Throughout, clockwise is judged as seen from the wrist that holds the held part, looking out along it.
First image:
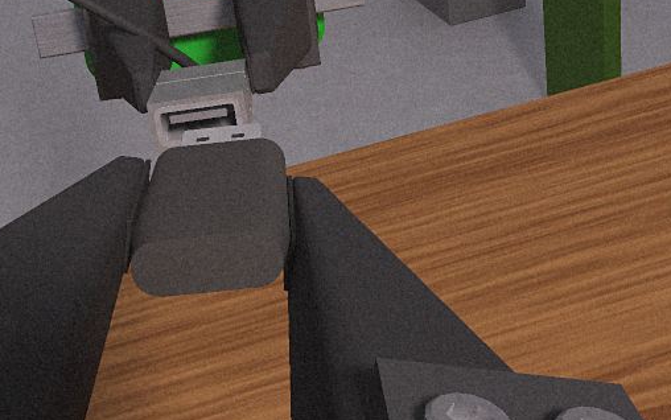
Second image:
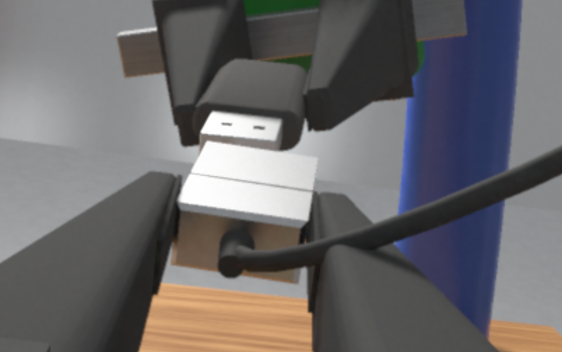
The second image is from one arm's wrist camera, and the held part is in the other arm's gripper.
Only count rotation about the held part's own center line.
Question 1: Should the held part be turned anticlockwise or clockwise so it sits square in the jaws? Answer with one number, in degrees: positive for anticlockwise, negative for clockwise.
-14
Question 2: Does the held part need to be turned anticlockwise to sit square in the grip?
no
